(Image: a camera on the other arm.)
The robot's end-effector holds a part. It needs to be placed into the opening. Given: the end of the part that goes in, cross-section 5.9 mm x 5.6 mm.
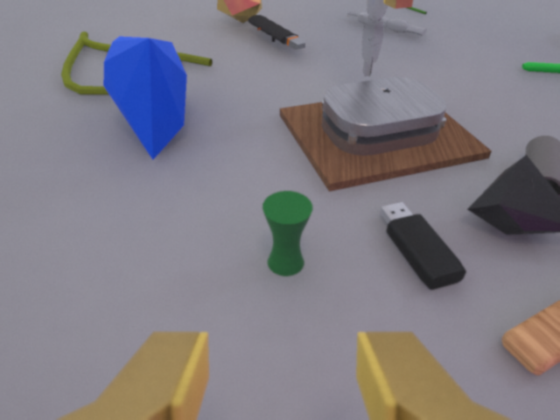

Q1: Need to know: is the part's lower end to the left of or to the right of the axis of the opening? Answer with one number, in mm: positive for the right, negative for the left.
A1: -13.5
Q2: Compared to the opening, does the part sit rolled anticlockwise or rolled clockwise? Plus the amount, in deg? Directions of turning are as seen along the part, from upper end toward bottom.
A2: Can't tell exactly from this view: somewhere between 12.0° clockwise and 38.0° anticlockwise. I'd look again from closer, or from another side.
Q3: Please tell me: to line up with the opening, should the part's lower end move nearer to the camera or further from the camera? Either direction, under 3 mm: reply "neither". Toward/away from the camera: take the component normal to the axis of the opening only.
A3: nearer
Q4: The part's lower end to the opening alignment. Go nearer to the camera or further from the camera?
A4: nearer
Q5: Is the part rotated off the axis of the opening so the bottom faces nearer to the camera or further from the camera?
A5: further
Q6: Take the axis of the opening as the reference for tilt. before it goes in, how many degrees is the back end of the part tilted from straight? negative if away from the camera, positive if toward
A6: +20.4°
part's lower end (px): (367, 74)
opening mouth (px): (386, 90)
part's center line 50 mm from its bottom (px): (377, 5)
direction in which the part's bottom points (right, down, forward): [0.06, 0.47, 0.88]
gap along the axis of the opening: 1.1 mm
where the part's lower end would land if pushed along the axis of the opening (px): (366, 75)
